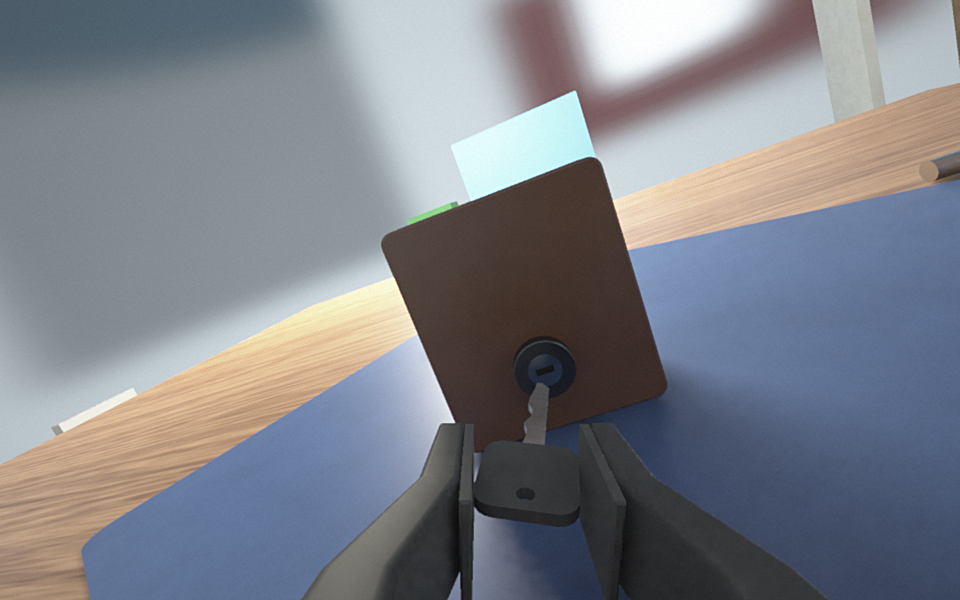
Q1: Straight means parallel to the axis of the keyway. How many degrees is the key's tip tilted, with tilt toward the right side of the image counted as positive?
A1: 9°
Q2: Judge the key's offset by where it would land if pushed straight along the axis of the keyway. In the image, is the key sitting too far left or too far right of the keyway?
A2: Left
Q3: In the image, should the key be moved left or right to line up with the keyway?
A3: Right
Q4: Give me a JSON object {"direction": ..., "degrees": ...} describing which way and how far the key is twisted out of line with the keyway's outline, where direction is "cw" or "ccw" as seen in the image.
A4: {"direction": "cw", "degrees": 20}
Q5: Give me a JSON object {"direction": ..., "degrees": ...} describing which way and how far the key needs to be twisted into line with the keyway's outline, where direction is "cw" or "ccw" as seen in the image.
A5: {"direction": "ccw", "degrees": 20}
